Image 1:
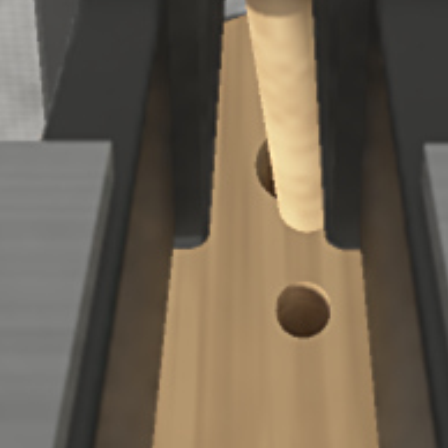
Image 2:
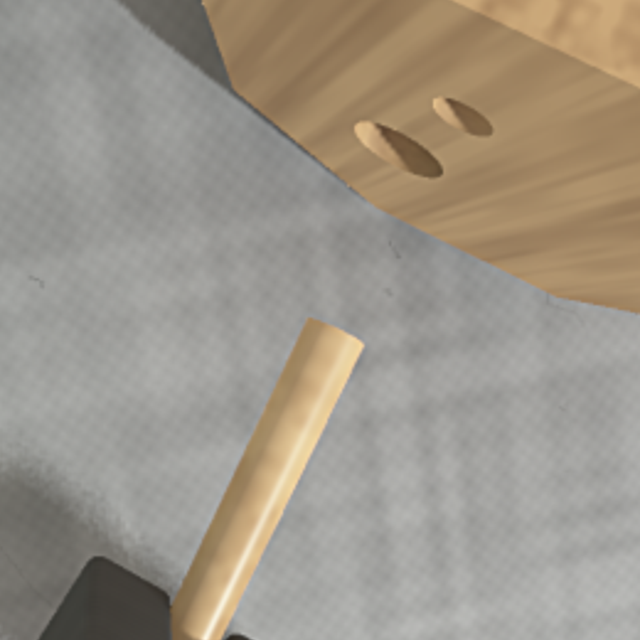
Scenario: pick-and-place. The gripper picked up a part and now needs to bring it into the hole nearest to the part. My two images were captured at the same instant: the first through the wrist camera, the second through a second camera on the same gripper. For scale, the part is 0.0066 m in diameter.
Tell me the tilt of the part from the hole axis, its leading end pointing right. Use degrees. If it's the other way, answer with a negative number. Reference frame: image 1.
3.0

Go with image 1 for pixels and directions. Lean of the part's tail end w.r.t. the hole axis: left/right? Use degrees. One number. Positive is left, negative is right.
3.0

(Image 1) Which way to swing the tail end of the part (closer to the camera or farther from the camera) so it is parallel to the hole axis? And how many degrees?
closer, 1.9°

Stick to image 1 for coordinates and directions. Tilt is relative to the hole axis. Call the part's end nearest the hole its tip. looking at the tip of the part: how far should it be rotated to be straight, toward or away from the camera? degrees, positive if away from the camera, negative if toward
+1.9°

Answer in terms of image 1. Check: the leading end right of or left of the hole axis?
right

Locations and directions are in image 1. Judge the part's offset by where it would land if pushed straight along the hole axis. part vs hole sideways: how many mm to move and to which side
1 mm, left
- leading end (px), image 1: [308, 203]
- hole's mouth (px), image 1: [303, 309]
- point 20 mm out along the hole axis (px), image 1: [298, 224]
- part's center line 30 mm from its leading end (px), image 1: [284, 24]
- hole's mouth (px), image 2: [462, 117]
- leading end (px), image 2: [335, 331]
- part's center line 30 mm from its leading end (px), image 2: [211, 591]
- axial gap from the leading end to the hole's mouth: 24 mm
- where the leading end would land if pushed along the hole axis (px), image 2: [452, 111]
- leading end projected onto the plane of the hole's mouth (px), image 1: [312, 306]
